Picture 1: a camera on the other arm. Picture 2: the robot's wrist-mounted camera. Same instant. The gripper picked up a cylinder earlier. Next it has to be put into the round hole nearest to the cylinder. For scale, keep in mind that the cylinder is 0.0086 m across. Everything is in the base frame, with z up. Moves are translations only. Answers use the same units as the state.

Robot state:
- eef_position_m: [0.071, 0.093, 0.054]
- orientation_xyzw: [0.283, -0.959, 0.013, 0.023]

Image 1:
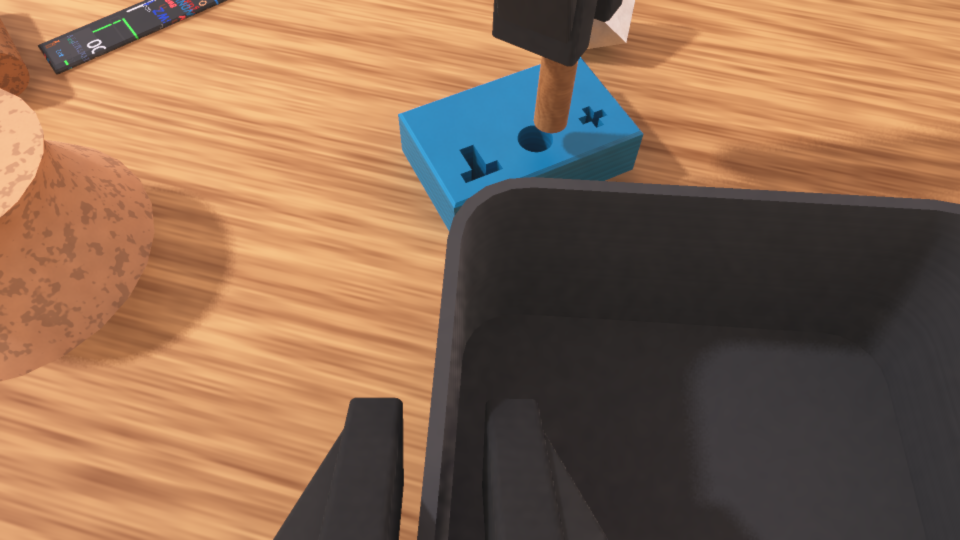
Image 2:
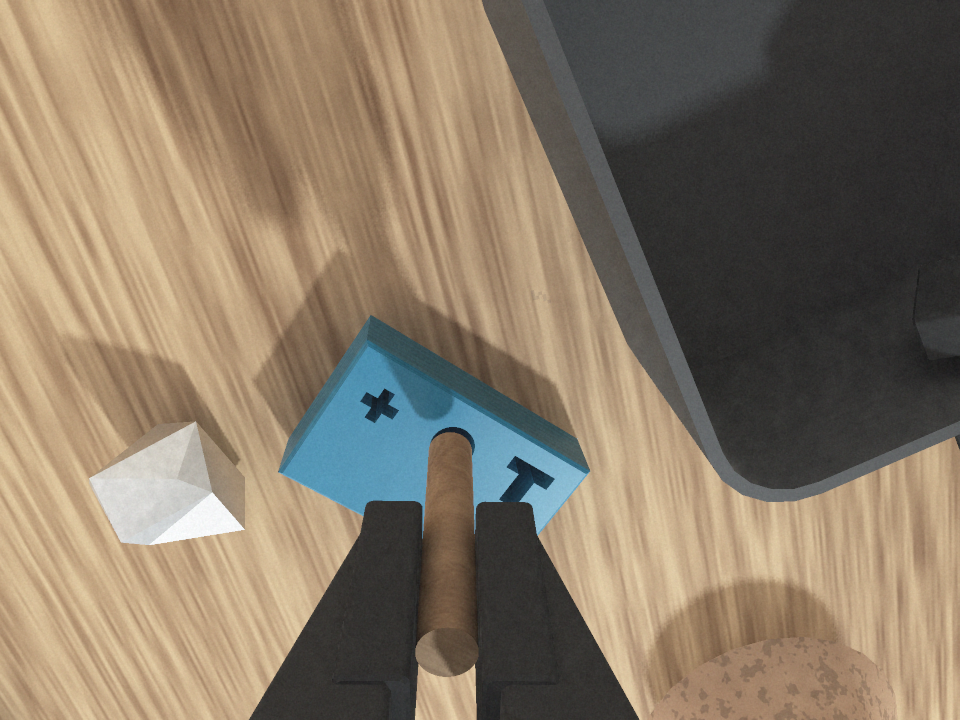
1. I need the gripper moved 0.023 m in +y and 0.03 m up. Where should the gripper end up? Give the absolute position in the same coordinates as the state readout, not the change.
[0.071, 0.116, 0.084]

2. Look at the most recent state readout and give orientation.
[0.283, -0.959, 0.013, 0.023]
